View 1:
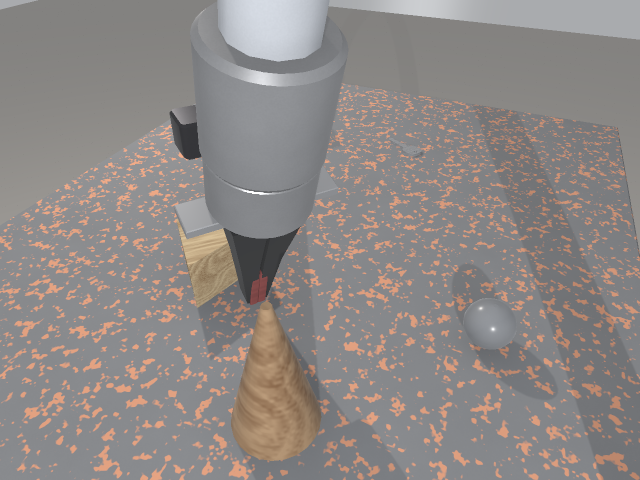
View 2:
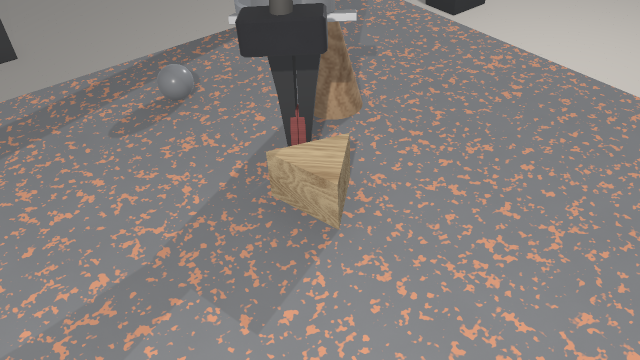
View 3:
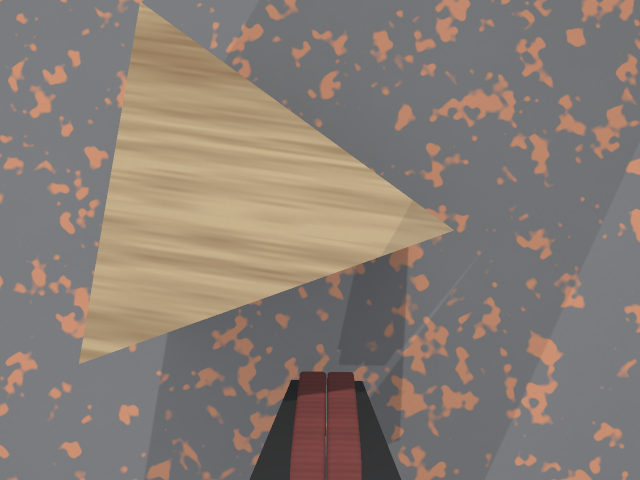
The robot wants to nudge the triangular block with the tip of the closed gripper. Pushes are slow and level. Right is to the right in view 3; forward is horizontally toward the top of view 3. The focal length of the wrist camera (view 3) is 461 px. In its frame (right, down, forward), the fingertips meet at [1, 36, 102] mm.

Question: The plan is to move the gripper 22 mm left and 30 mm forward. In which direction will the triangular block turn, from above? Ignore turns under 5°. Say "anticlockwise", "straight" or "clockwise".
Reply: clockwise

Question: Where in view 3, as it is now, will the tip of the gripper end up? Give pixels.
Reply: [228, 270]

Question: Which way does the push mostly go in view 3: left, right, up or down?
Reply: up

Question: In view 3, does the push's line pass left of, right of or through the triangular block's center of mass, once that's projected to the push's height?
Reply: Left of it

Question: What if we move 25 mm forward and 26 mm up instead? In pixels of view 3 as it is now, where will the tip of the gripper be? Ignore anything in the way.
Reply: [327, 300]
